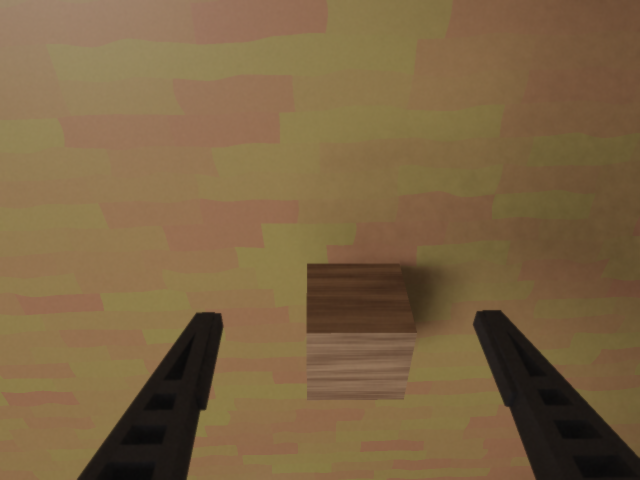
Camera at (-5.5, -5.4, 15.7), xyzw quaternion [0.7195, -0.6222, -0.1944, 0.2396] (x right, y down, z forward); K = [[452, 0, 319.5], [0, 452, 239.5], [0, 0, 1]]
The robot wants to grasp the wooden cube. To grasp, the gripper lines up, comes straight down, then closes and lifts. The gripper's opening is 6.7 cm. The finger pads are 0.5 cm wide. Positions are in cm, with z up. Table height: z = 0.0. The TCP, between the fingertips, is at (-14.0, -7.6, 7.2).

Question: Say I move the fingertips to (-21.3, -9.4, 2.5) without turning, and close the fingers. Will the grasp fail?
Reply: No.

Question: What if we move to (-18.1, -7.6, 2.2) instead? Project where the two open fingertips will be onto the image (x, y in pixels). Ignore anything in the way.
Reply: (237, 300) and (402, 298)

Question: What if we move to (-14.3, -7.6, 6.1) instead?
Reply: (229, 299) and (460, 297)
